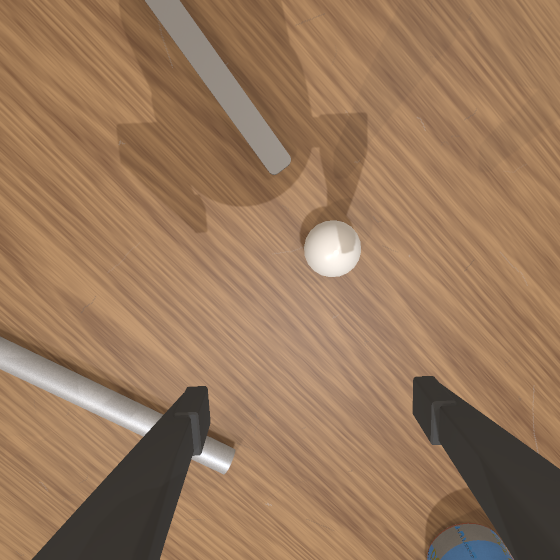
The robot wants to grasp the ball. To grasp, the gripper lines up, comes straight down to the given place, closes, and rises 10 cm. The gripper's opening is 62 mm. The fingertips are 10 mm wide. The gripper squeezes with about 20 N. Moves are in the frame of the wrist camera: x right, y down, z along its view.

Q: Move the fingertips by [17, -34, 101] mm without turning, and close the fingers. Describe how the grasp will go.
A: A finger catches its edge, and pushes it aside.
